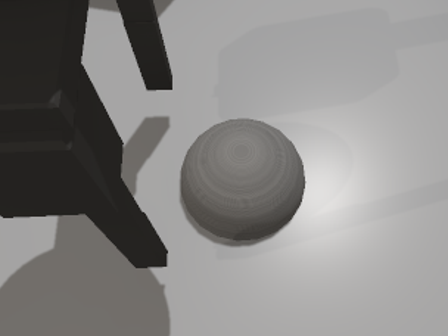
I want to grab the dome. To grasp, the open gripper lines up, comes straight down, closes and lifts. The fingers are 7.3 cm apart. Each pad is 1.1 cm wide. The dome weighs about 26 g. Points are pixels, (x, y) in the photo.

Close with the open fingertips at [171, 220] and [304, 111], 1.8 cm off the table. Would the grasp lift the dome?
No.
